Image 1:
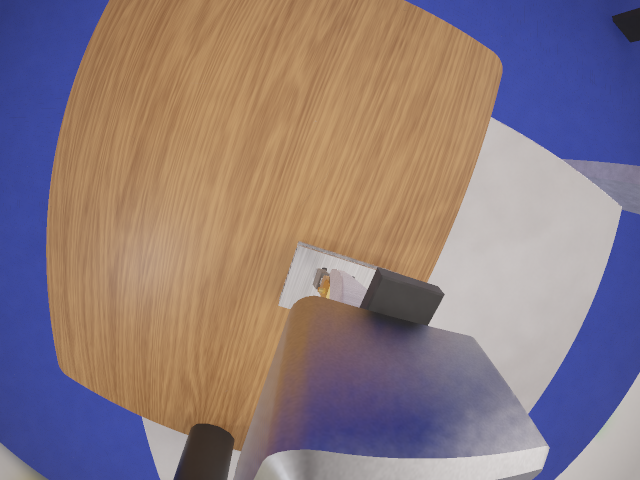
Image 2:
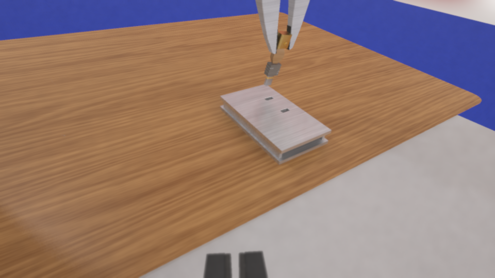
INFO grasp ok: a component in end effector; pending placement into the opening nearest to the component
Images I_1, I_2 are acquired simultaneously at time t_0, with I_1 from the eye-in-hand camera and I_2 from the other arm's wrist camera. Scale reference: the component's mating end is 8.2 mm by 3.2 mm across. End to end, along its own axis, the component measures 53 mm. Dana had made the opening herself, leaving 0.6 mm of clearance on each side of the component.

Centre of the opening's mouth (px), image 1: (323, 272)
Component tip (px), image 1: (315, 273)
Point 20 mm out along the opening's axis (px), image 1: (325, 282)
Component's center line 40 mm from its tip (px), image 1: (328, 289)
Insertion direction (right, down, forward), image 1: [-0.06, -0.25, 0.97]
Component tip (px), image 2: (267, 84)
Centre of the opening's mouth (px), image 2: (269, 98)
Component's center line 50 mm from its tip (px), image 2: (283, 36)
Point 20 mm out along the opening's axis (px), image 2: (271, 80)
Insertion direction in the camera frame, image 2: [-0.07, 0.79, 0.61]
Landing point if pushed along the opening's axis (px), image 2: (266, 94)
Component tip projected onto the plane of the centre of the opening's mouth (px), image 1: (315, 268)

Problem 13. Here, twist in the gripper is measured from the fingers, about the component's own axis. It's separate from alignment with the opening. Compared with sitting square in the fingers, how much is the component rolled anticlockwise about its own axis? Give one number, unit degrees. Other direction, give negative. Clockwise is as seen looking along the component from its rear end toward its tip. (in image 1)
-1

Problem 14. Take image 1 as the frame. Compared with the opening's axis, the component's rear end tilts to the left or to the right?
Right

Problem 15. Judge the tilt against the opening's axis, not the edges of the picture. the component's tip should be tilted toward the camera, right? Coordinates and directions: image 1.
yes

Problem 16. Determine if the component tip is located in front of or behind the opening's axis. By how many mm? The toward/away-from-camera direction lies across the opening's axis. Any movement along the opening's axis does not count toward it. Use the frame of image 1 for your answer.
In front, 5.2 mm

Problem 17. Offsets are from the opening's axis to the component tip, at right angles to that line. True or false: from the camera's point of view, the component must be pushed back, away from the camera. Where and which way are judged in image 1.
True
